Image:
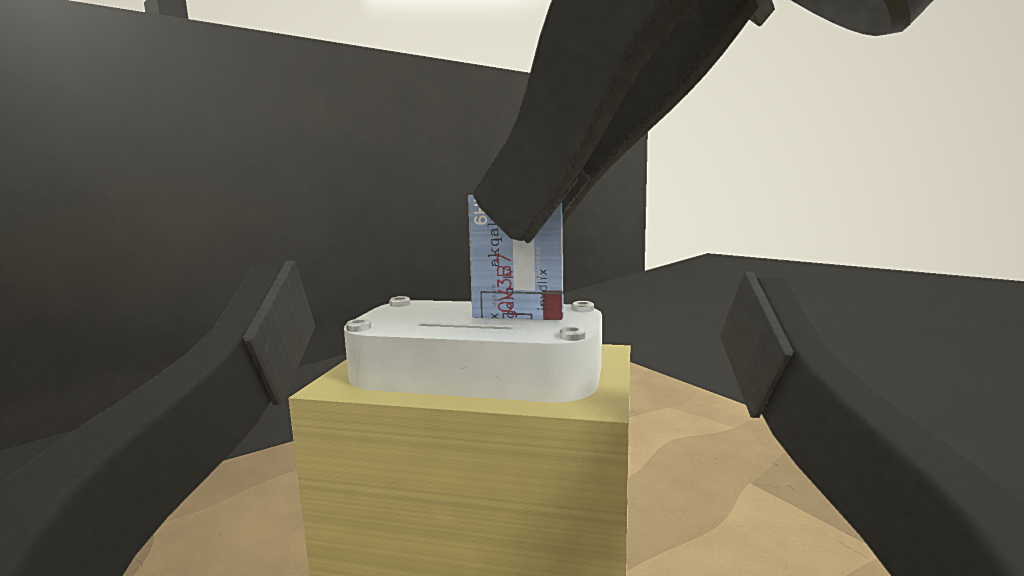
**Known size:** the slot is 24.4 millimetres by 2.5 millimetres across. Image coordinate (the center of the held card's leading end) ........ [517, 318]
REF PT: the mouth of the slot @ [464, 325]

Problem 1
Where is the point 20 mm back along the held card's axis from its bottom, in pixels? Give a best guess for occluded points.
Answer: [515, 241]
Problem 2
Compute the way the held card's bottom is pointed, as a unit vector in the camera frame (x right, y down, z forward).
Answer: [0.02, 0.99, 0.12]
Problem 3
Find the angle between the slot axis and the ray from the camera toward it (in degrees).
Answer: 74°
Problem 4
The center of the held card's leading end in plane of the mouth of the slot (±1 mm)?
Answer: Yes
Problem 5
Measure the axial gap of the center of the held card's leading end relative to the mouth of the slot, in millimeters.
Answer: 0.4 mm
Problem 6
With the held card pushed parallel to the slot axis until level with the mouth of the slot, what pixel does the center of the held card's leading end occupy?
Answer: [517, 319]
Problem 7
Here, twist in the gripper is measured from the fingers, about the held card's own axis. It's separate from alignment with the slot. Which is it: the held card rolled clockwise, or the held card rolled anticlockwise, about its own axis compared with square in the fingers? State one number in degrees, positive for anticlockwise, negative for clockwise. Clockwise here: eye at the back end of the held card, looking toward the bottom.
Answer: 15
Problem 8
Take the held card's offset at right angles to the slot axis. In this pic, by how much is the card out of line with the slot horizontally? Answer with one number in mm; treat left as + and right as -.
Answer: -13.5 mm
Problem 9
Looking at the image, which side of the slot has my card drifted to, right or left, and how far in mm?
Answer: Right, 13.5 mm
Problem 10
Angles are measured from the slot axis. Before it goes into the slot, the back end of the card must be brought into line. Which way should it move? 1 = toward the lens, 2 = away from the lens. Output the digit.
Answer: 1
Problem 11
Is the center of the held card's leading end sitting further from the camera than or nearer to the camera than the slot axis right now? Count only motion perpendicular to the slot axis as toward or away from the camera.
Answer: Further
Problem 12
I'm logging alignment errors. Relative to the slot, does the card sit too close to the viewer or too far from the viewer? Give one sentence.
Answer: It sits too far from the viewer.
